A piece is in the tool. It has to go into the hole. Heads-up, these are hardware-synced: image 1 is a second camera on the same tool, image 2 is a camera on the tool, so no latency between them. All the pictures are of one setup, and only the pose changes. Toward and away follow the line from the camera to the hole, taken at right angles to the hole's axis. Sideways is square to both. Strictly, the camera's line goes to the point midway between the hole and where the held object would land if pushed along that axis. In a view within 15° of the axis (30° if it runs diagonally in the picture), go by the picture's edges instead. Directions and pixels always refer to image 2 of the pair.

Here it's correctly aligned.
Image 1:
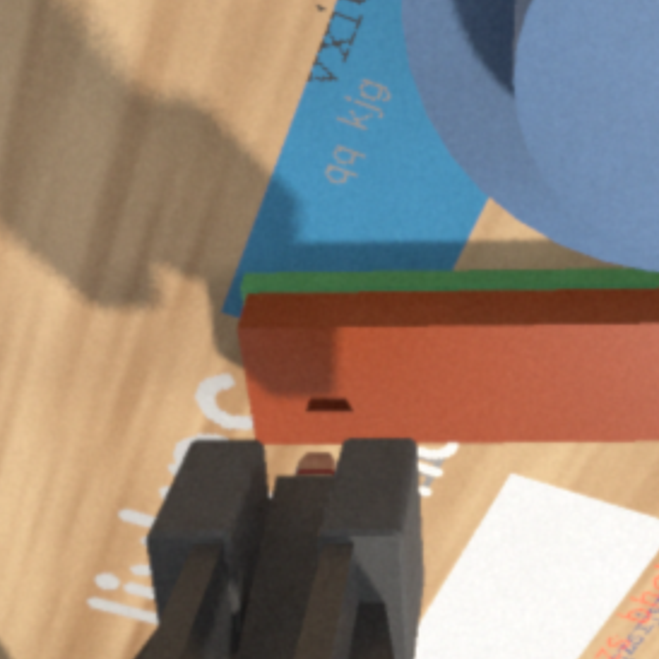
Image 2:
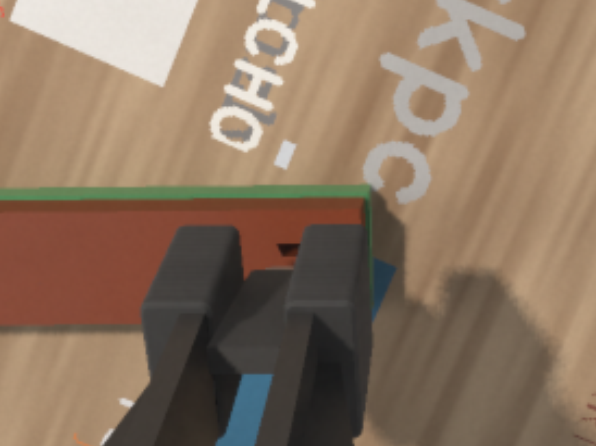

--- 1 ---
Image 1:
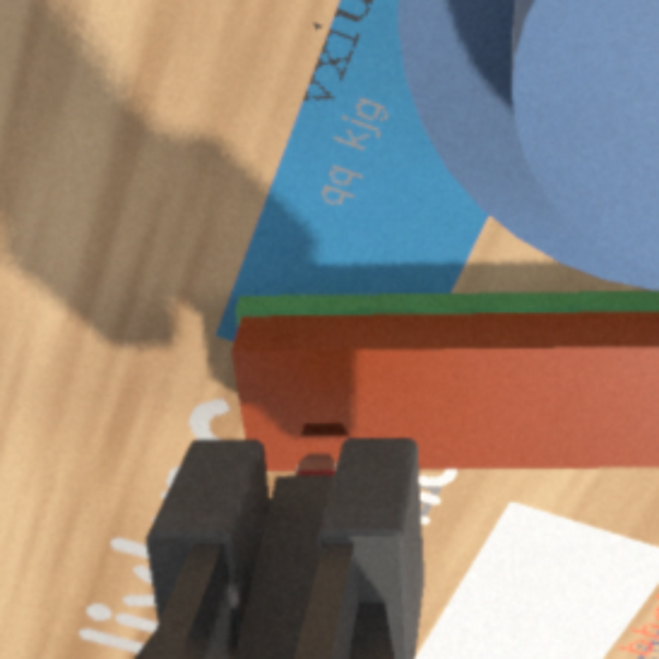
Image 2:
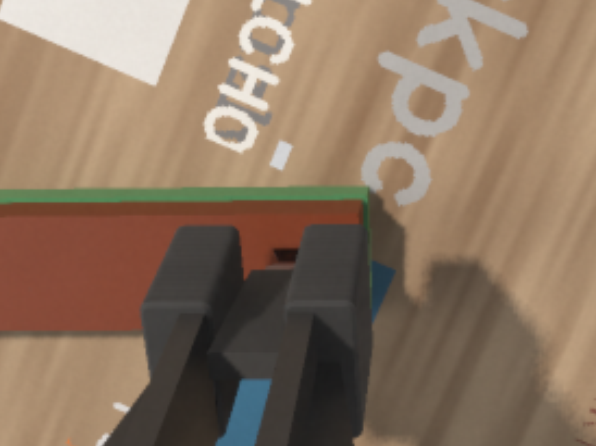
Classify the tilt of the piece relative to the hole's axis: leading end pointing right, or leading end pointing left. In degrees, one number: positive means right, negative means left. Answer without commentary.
0.0

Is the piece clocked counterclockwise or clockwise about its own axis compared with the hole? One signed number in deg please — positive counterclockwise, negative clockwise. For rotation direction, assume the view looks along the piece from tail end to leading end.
0.0
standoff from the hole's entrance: 0.54 cm

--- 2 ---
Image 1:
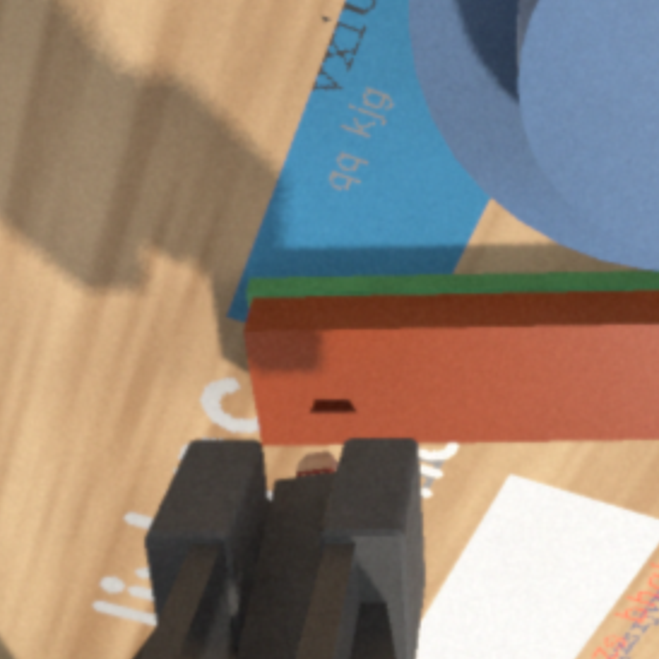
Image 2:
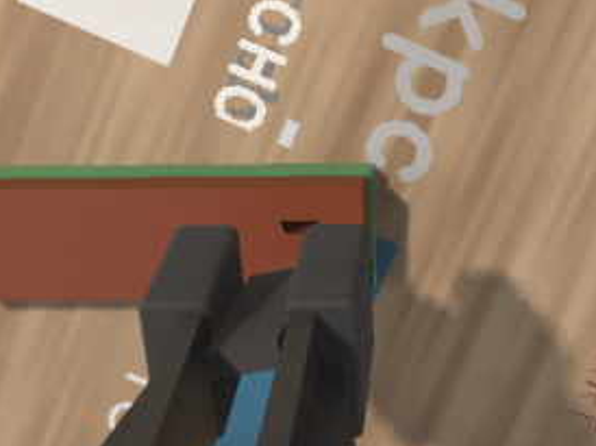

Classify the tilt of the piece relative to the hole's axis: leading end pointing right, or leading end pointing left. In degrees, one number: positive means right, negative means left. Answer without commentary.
-0.2

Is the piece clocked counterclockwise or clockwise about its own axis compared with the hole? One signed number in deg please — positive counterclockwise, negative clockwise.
8.9
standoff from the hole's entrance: 1.29 cm
